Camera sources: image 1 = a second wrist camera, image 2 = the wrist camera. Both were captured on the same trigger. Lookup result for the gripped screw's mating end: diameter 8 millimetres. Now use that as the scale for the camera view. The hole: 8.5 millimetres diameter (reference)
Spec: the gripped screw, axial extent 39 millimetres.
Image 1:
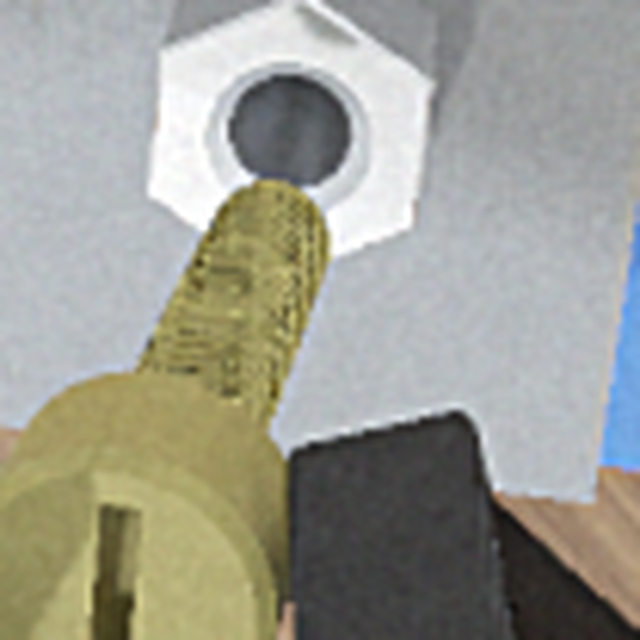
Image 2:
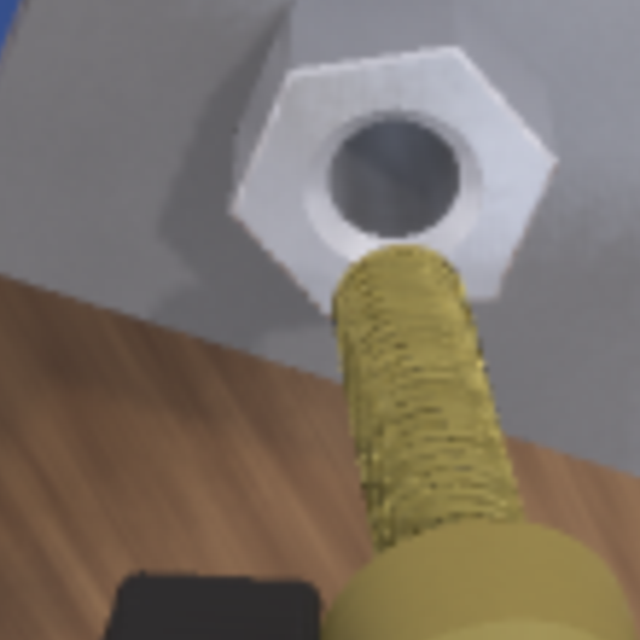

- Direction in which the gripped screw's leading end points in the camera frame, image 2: [-0.19, -0.39, 0.90]
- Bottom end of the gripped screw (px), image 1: (271, 236)
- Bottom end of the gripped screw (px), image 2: (398, 298)
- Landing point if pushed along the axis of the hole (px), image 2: (394, 190)
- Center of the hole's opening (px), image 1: (288, 141)

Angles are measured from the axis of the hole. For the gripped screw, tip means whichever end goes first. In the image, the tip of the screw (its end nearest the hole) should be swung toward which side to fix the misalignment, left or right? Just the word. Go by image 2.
right

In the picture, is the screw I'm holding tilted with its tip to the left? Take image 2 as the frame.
Yes
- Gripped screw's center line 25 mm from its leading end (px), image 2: (456, 571)

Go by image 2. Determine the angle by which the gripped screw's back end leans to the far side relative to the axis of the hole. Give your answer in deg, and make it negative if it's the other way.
3
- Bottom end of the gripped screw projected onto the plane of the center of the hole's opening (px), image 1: (288, 141)
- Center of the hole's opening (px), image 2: (394, 190)
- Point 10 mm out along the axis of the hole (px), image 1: (276, 209)
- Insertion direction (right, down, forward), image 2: [-0.09, -0.35, 0.93]
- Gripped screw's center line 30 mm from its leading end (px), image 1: (158, 500)

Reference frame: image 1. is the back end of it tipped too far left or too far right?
left

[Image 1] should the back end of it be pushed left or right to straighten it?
right
